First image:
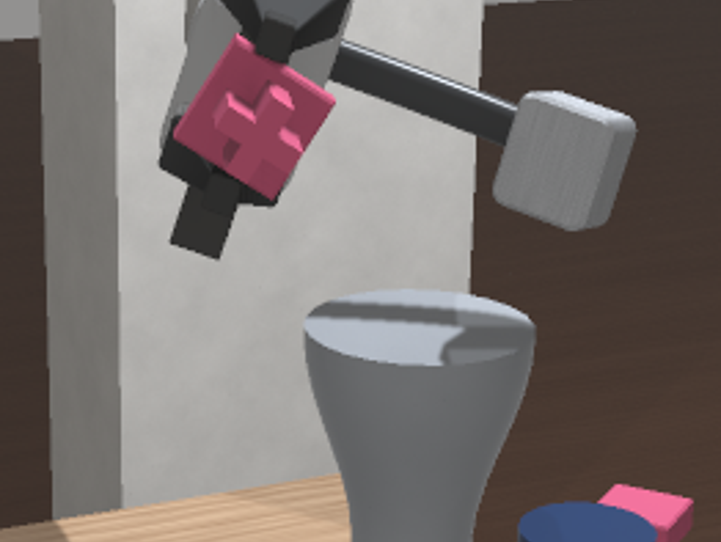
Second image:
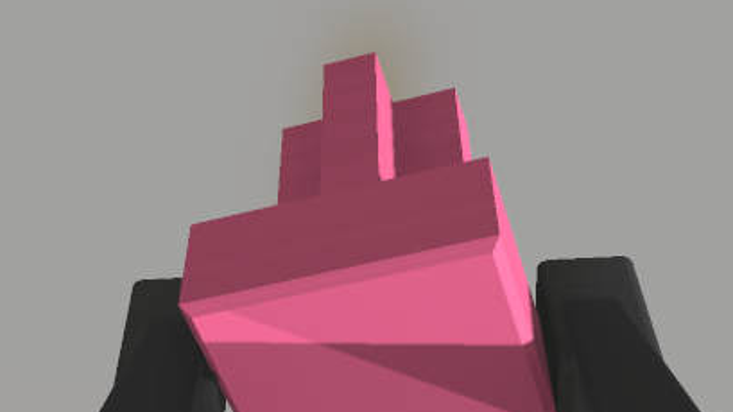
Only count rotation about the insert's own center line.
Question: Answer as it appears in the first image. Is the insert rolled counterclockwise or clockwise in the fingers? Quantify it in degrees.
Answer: clockwise, 13.6 degrees

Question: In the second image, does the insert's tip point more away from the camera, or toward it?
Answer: away

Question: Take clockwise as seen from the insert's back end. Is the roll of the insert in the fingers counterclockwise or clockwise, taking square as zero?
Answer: counterclockwise
